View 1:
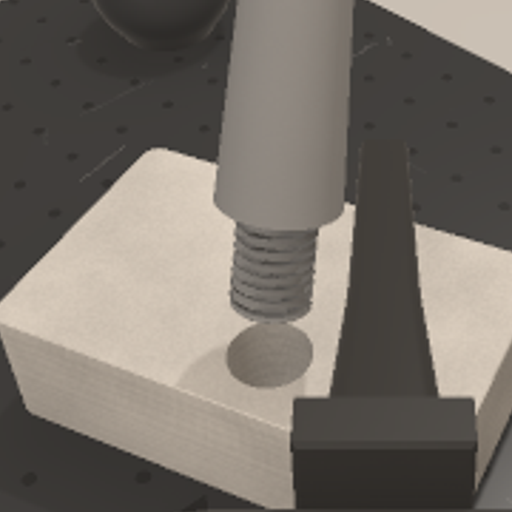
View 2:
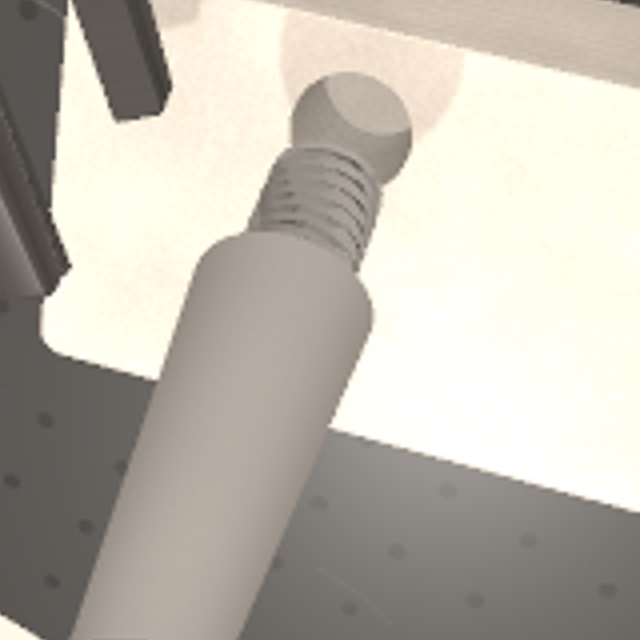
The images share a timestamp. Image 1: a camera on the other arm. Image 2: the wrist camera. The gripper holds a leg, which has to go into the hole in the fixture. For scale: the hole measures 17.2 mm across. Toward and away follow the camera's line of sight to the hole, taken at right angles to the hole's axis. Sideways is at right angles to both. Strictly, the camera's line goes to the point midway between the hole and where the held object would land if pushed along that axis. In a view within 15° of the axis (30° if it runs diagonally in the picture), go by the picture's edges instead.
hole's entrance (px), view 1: [269, 354]
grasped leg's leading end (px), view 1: [270, 305]
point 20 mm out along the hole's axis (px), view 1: [261, 282]
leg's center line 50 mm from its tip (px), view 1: [291, 52]
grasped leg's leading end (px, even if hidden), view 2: [327, 184]
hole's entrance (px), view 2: [350, 134]
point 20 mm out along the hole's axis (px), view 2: [316, 194]
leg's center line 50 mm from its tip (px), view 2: [216, 473]
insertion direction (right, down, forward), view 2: [0.32, -0.62, 0.72]
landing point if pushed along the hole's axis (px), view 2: [347, 149]
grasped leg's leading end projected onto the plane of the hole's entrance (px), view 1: [275, 346]
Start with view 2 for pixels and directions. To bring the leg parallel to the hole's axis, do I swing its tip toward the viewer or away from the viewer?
away
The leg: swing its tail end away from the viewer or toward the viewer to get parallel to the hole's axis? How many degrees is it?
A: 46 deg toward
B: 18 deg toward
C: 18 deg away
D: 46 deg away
B
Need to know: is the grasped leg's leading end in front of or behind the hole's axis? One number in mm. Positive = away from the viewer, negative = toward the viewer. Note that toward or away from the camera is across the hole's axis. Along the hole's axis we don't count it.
2.1
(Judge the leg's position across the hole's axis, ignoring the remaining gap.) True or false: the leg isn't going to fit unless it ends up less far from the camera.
True
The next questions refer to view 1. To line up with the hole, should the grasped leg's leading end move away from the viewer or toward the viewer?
toward
